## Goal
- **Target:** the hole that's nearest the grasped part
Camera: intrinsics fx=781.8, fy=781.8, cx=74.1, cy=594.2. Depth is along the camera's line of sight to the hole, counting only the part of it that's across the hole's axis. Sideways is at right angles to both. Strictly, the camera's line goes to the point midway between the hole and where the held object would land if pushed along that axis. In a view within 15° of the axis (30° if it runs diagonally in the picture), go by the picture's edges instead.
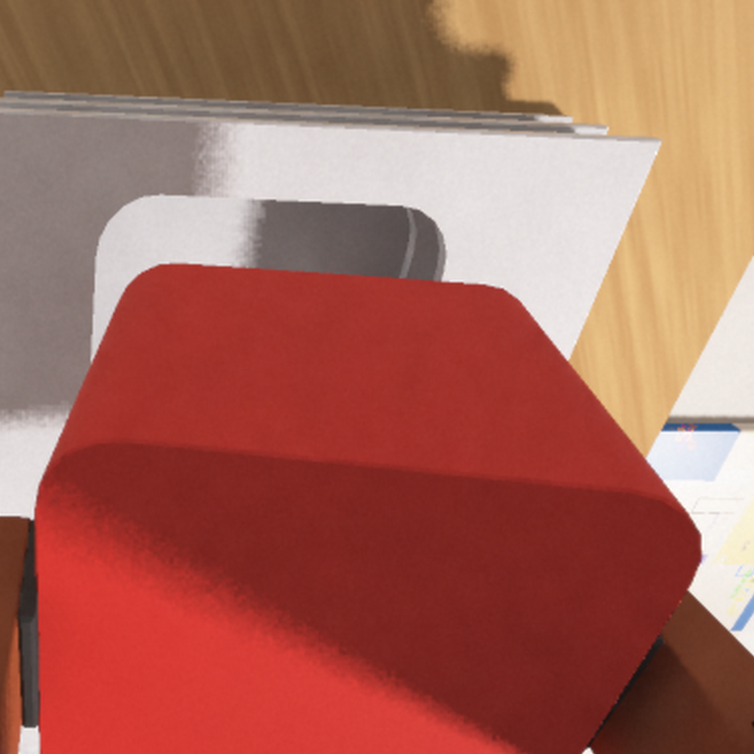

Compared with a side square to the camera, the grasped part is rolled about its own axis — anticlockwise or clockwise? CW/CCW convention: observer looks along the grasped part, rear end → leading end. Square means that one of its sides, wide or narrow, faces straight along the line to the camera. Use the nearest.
clockwise
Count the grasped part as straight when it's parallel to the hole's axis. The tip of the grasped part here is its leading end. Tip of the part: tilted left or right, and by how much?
Right by 8°
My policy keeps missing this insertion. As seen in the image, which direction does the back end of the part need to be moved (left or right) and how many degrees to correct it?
Right, 8 degrees
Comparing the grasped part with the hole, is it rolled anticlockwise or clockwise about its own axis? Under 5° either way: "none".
none
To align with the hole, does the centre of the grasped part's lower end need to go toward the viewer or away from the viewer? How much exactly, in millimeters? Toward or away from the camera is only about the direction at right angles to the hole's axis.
toward, 0.7 mm
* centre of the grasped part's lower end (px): [287, 459]
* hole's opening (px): [250, 376]
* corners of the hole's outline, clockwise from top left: [99, 192], [463, 208], [368, 519], [83, 506]
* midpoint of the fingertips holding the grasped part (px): [291, 583]
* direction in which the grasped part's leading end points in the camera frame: [0.18, -0.61, 0.77]
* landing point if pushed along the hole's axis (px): [255, 377]
